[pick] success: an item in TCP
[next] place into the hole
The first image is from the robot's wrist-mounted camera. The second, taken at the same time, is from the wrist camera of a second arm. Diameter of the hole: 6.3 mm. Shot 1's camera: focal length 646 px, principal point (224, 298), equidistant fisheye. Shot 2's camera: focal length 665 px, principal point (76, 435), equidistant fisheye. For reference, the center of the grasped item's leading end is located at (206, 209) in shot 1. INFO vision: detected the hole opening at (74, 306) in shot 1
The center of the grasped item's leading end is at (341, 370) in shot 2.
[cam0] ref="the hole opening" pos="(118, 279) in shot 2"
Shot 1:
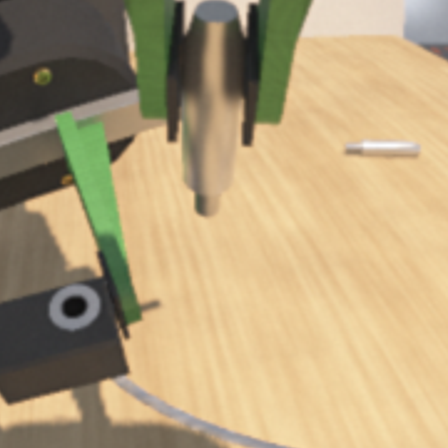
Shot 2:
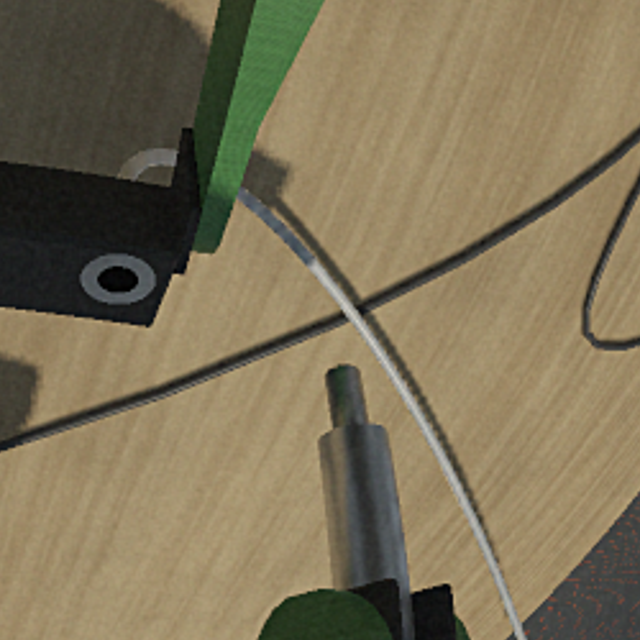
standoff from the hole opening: 14.8 mm
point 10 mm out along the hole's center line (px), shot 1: (64, 281)
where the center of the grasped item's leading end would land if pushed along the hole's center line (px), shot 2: (326, 292)
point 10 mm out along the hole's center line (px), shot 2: (116, 331)
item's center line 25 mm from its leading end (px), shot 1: (210, 125)
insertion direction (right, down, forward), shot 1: [0.01, 0.53, 0.85]
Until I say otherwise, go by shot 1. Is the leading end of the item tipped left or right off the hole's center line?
left
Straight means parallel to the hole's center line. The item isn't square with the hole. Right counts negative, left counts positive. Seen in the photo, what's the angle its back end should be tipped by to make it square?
2°
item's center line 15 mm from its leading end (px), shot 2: (356, 466)
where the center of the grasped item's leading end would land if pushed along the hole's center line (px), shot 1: (208, 250)
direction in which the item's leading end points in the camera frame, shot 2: [0.02, -0.91, 0.42]
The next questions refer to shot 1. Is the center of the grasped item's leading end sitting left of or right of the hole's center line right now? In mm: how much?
32.0 mm right
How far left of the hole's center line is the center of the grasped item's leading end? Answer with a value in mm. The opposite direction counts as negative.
-32.0
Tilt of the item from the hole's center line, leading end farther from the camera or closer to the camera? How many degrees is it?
3 deg farther
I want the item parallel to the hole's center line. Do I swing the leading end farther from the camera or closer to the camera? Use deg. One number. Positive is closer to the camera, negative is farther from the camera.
+3
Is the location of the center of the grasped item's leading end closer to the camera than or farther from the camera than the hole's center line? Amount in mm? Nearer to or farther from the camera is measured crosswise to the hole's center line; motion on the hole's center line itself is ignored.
7.8 mm farther
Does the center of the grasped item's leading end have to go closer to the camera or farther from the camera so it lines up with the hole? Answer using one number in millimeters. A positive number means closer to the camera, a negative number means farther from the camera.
+7.8
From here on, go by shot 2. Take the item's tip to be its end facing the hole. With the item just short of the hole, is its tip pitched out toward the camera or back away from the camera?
Out toward the camera
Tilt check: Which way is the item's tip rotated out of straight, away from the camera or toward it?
The tip is rotated 4° toward the camera.
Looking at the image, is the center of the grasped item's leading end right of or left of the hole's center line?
right
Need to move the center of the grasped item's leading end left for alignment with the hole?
yes
